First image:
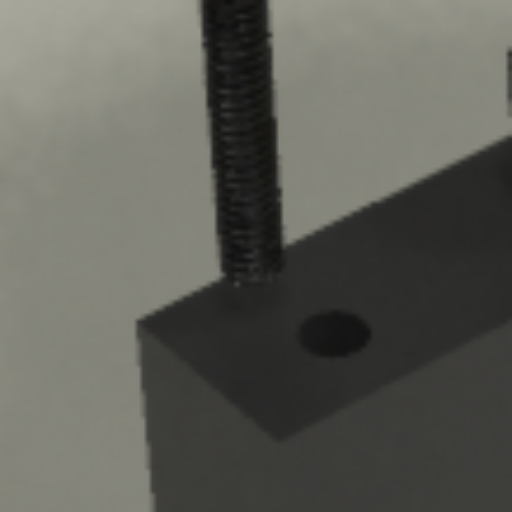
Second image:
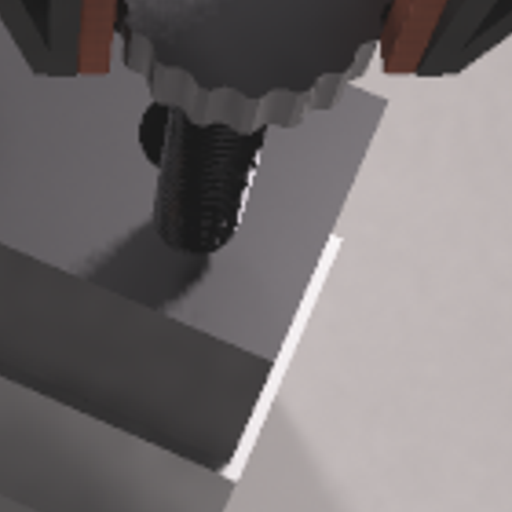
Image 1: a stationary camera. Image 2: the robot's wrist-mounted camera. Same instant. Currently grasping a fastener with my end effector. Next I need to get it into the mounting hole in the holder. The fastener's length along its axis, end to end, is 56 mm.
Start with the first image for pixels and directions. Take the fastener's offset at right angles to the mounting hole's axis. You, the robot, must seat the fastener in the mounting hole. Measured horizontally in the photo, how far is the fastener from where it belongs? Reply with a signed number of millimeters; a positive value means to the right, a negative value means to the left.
-9 mm
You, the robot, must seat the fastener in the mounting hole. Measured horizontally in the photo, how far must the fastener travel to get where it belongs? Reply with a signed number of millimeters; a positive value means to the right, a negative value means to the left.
+9 mm
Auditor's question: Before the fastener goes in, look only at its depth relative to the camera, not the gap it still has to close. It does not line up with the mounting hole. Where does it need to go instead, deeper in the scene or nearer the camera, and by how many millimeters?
Nearer the camera, 5 mm
